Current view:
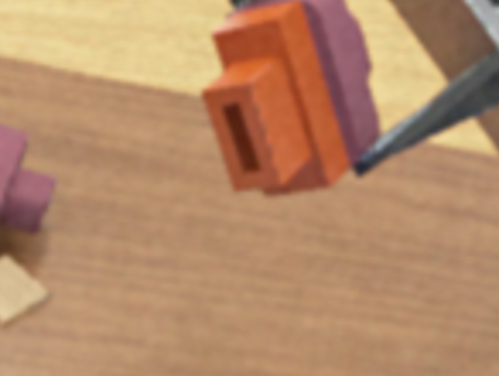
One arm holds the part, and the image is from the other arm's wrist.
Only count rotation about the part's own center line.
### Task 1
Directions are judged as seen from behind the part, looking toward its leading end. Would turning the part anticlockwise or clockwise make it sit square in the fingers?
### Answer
Clockwise
